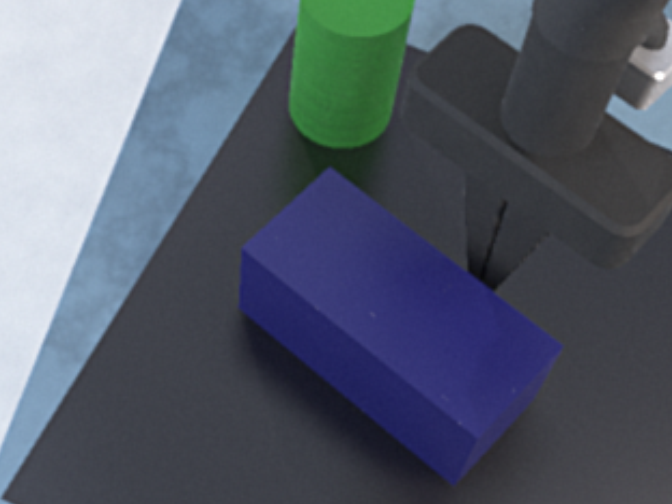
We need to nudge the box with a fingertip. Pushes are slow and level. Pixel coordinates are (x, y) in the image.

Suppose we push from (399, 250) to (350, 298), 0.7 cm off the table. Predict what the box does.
It slides, and turns counterclockwise by about 20° (seen from above).
